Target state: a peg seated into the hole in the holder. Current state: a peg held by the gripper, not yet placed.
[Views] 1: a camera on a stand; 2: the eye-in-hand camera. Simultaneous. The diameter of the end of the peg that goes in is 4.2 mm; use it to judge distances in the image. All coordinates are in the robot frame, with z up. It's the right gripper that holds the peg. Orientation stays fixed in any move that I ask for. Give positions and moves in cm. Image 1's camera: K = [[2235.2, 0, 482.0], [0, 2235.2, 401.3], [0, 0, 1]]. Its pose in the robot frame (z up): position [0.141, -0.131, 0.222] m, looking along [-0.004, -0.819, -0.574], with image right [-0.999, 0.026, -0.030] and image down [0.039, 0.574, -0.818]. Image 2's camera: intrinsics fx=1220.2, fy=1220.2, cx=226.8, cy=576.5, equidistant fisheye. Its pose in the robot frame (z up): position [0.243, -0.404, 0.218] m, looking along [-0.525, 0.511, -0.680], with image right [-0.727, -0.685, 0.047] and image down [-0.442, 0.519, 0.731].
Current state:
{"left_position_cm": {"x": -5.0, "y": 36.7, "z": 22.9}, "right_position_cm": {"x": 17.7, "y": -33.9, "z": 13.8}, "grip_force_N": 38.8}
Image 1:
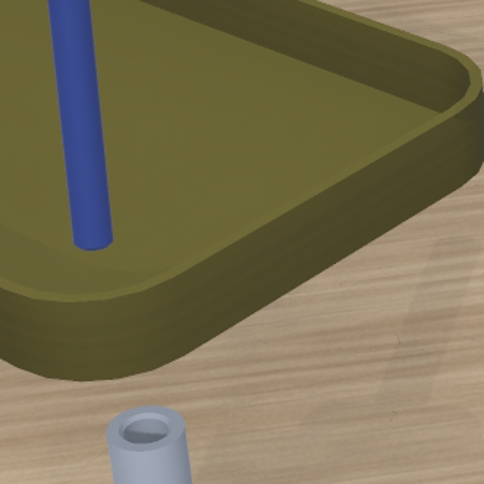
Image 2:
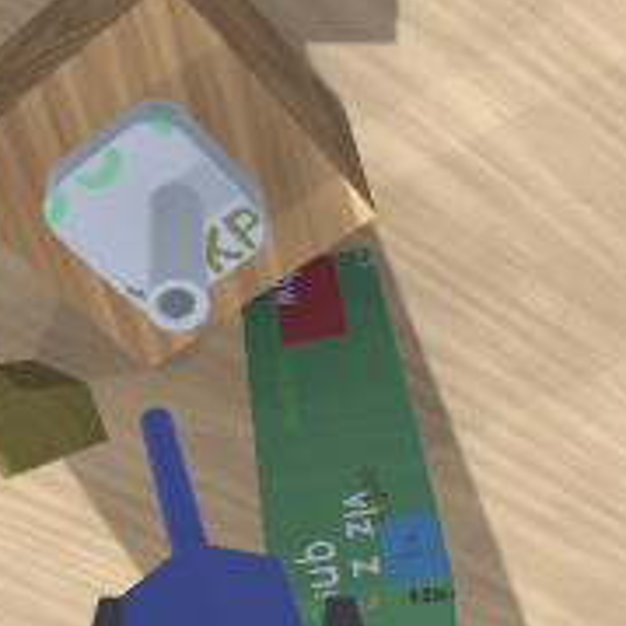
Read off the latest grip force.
38.8 N
